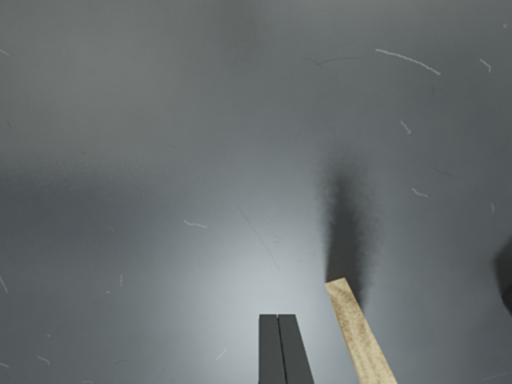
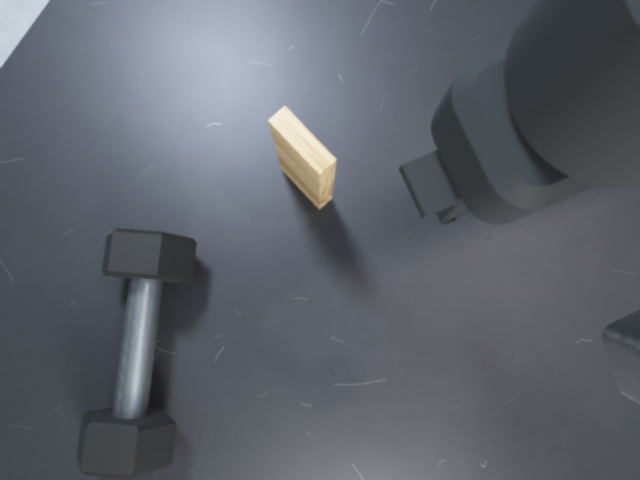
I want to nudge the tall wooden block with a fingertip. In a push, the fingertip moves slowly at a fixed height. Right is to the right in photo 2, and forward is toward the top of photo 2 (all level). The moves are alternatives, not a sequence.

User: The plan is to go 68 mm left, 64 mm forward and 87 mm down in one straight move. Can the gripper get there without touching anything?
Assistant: No.

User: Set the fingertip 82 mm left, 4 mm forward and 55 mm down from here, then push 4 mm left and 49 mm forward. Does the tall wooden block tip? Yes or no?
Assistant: Yes
